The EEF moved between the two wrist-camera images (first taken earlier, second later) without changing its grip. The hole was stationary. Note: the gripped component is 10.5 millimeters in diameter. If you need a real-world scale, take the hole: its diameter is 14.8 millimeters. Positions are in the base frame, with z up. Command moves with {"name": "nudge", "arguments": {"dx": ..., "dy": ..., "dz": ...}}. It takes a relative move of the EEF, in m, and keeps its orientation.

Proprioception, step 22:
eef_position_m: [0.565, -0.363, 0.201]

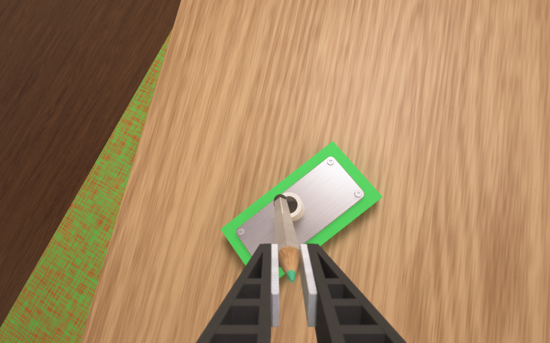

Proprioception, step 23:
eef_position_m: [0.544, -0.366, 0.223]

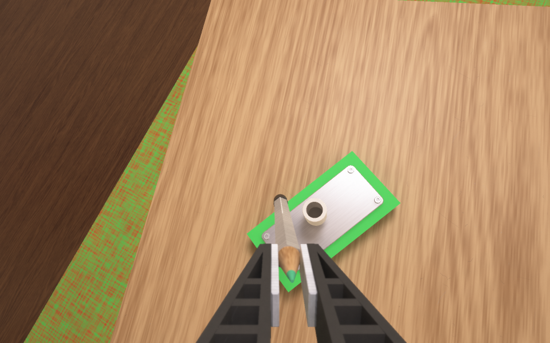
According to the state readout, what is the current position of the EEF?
[0.544, -0.366, 0.223]
